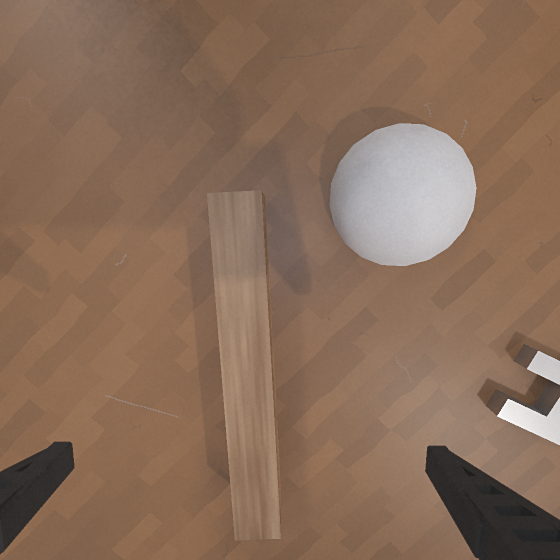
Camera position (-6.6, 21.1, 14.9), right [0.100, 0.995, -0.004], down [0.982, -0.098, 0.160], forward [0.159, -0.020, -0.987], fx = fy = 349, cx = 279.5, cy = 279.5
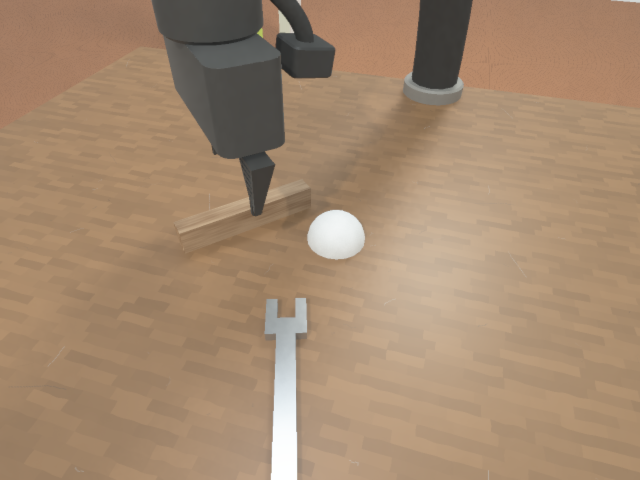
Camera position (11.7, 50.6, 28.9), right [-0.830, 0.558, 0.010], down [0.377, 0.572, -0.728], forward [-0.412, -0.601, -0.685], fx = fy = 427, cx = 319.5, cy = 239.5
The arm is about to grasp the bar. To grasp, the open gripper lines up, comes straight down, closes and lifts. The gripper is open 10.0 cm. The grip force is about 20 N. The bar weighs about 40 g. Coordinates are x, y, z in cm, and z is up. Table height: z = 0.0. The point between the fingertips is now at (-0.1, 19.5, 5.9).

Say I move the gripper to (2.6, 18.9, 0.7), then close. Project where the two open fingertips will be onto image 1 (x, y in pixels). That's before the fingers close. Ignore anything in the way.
(140, 434) and (365, 437)

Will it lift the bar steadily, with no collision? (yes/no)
yes

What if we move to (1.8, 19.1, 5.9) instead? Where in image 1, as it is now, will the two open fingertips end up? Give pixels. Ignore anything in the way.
(73, 516) and (413, 520)
